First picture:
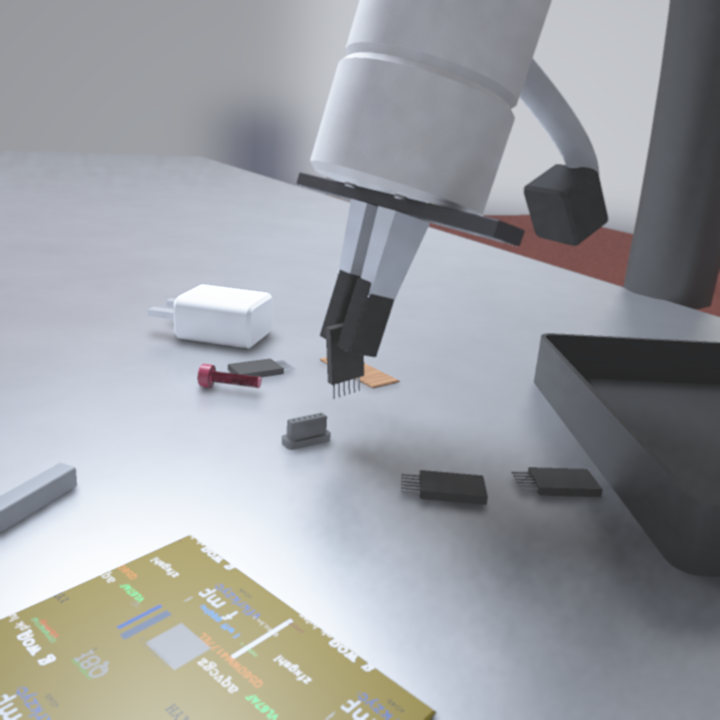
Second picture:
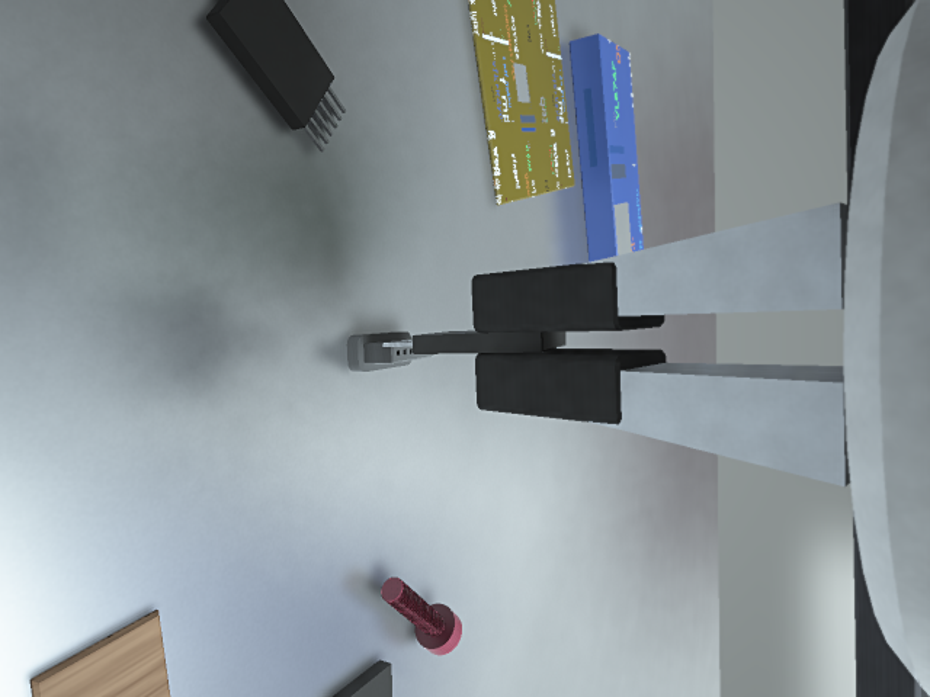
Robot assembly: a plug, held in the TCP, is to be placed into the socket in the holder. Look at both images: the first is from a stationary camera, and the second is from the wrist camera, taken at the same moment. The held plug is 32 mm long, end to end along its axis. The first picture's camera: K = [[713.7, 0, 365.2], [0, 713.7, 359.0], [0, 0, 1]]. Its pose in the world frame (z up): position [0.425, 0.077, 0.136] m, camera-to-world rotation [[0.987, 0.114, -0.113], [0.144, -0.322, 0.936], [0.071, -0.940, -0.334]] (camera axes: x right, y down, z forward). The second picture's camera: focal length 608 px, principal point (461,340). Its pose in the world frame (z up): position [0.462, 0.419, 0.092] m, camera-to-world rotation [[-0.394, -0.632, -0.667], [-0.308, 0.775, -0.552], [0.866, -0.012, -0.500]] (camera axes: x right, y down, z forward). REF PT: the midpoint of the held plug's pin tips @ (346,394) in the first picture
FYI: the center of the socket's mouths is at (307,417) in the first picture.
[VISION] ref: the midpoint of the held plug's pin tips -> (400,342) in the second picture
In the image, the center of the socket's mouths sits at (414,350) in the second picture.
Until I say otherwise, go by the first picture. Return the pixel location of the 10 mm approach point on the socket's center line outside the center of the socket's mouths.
(308,395)

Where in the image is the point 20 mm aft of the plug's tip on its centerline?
(345,351)

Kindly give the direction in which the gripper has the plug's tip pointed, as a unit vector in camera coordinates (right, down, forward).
[0.01, 0.92, 0.40]

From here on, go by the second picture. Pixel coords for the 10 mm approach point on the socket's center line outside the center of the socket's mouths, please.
(451,350)

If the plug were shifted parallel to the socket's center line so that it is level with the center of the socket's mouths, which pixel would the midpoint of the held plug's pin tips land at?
(367,343)

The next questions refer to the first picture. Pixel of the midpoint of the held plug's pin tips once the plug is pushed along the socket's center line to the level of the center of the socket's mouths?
(345,412)

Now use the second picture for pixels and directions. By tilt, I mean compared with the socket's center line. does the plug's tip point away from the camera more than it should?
no

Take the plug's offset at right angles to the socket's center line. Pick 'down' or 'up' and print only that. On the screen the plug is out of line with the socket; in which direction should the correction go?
down

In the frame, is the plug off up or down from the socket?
up

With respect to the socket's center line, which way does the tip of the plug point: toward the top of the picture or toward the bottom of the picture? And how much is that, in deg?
Down, 0.7 degrees

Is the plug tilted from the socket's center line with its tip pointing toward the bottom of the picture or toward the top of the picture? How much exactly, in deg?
Down, 0.7 degrees

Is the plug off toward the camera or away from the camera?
toward the camera

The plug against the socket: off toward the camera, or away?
toward the camera
